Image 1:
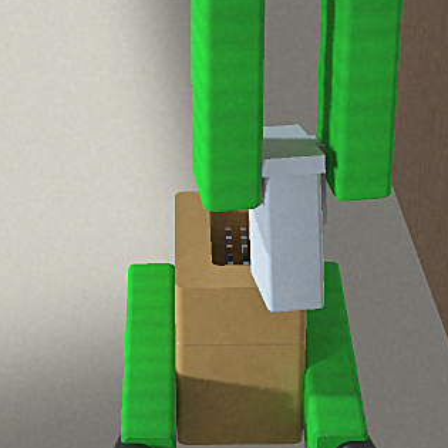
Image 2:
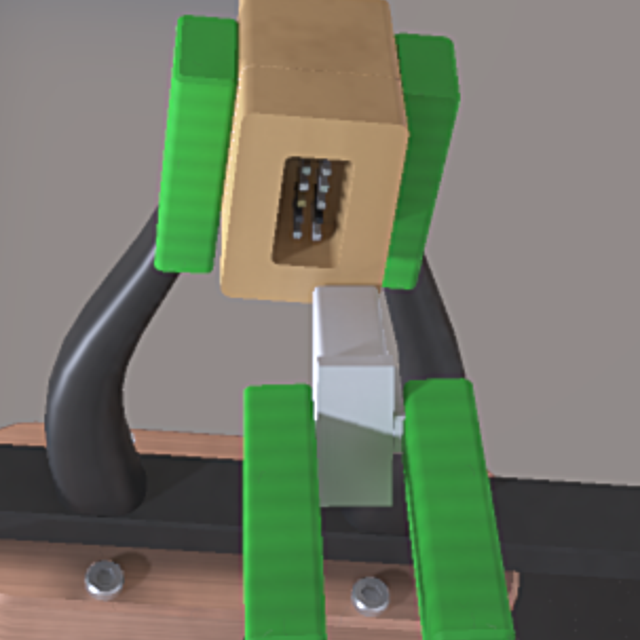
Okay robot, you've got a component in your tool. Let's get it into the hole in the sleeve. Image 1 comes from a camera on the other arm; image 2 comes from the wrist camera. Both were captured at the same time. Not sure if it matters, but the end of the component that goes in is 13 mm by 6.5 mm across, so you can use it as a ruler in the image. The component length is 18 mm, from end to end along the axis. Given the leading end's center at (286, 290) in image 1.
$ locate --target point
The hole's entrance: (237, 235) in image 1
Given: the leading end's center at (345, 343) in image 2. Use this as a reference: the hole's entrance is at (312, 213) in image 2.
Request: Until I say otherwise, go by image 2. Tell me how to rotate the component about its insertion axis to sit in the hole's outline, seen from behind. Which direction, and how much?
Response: Clockwise, 6.0 degrees
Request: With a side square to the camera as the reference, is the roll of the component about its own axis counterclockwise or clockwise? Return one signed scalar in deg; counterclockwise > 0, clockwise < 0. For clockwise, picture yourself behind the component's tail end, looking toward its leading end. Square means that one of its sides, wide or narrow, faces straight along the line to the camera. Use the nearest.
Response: -6.0
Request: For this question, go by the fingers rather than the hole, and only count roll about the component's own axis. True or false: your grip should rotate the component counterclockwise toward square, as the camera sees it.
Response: True
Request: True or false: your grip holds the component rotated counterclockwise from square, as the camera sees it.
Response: False
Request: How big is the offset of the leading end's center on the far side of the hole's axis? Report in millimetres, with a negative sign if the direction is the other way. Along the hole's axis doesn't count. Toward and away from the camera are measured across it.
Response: 15
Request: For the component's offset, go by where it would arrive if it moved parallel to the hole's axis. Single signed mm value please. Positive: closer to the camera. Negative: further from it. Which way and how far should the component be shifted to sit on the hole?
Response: 15
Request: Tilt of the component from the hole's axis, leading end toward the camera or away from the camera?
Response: away
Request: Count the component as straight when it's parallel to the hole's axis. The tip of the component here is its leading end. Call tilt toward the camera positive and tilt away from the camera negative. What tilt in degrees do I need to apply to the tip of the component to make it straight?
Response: +13.7°
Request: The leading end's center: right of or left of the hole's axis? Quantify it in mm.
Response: right, 2 mm
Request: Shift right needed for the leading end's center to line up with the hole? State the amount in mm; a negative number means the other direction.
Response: -2
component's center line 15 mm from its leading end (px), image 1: (282, 166)
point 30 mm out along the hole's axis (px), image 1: (239, 22)
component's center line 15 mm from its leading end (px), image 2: (353, 420)
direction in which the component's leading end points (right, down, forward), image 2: [-0.01, -0.26, 0.96]
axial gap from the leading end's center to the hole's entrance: 2 mm
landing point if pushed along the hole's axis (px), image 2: (344, 330)
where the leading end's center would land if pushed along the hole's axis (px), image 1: (286, 303)
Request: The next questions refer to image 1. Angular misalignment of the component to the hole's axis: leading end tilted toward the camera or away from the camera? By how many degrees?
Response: toward, 13.4 degrees
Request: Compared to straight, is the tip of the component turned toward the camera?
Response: Yes
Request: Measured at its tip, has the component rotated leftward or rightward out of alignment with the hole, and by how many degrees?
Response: Rightward, 3.0°
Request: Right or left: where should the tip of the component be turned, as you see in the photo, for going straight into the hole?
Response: left
